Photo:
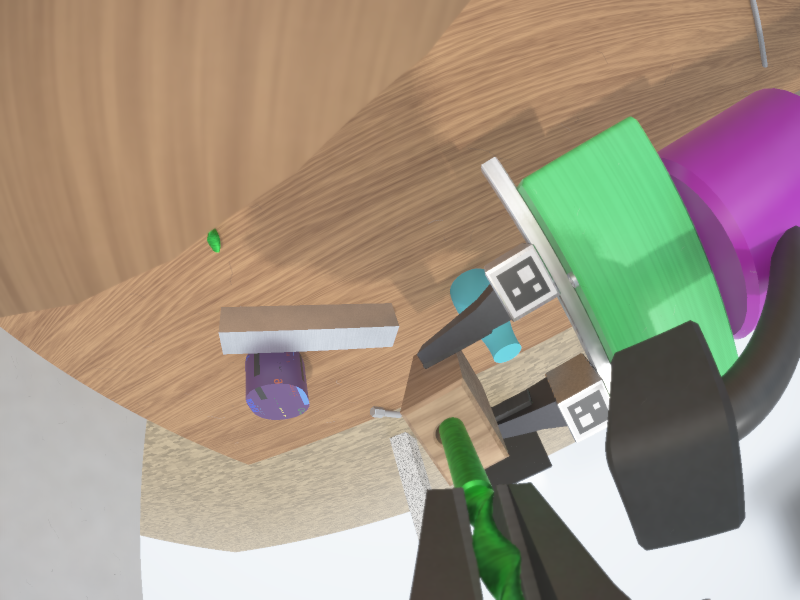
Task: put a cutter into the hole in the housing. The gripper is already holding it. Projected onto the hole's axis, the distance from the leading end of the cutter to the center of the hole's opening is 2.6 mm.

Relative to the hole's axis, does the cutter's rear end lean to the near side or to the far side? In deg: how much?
1° to the near side
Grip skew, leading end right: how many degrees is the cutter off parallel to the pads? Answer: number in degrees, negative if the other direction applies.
0
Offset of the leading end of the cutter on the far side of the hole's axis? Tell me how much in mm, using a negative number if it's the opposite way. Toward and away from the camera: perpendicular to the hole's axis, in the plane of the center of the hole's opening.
-3.2
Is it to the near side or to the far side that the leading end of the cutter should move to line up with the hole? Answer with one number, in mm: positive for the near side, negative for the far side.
-3.2
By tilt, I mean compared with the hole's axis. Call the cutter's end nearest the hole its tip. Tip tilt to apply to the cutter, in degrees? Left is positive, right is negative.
-6°
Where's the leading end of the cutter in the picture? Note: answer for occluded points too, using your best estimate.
(451, 428)
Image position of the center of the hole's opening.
(449, 434)
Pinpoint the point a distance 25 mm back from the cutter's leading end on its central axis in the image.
(469, 477)
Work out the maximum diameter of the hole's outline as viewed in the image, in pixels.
29
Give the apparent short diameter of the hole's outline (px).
25
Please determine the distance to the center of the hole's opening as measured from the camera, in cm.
10.1 cm
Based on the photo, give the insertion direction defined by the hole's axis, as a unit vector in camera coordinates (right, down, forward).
[0.11, -0.11, 0.99]
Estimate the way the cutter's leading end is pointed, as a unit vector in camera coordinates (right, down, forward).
[0.01, -0.09, 1.00]
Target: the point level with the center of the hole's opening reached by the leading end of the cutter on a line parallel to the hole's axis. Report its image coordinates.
(451, 423)
